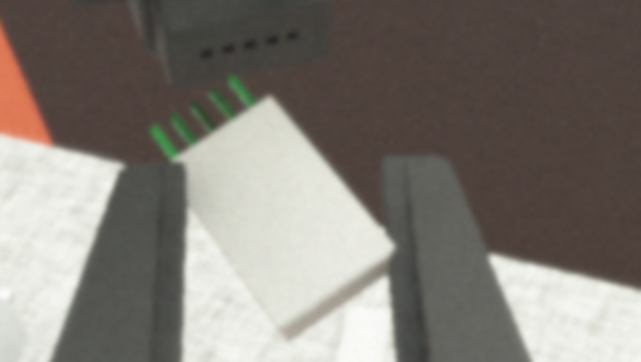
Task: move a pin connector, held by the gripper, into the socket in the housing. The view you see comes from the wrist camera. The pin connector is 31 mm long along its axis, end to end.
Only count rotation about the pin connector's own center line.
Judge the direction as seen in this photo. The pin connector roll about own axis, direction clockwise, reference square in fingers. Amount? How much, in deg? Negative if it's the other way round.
-15
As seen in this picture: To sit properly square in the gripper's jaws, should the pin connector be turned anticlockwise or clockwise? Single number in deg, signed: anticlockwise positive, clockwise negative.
-15
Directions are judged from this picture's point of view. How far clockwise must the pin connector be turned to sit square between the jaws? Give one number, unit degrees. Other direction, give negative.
15
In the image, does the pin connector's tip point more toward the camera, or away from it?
away
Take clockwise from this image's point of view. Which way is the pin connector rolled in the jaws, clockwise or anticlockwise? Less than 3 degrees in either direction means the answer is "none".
anticlockwise
